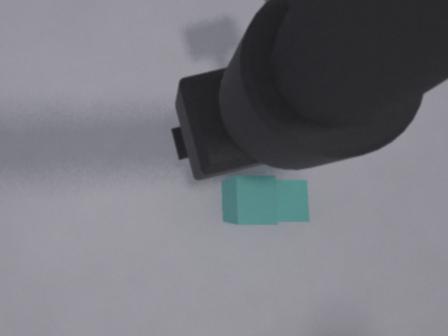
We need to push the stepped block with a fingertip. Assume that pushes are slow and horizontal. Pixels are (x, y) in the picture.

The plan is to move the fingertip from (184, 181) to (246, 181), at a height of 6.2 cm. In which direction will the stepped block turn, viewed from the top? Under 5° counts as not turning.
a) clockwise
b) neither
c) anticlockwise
a
